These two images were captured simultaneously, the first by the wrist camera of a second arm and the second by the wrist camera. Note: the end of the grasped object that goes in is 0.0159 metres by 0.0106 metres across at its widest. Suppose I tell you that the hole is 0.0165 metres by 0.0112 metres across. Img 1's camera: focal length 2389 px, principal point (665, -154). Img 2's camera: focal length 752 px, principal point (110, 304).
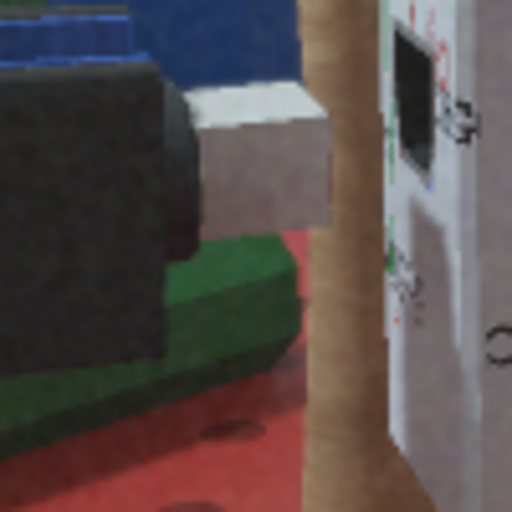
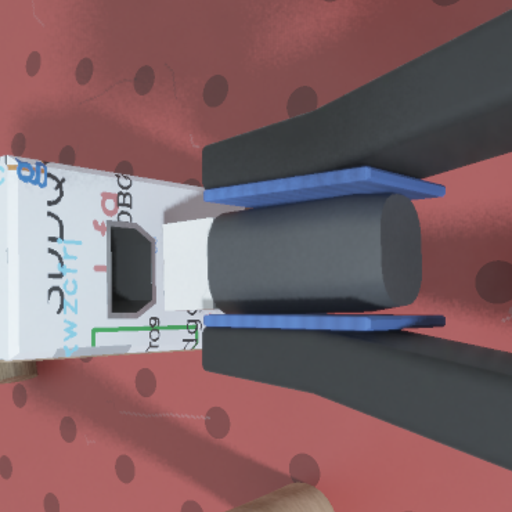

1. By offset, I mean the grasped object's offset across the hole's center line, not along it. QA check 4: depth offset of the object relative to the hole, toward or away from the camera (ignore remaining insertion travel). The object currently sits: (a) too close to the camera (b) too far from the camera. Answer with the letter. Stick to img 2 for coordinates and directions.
b

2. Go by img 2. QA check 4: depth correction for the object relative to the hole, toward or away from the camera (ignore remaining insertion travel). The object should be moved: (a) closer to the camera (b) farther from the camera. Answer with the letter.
a

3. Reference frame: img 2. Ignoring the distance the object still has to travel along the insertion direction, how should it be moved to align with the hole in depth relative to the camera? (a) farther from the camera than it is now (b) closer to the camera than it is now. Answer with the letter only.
b
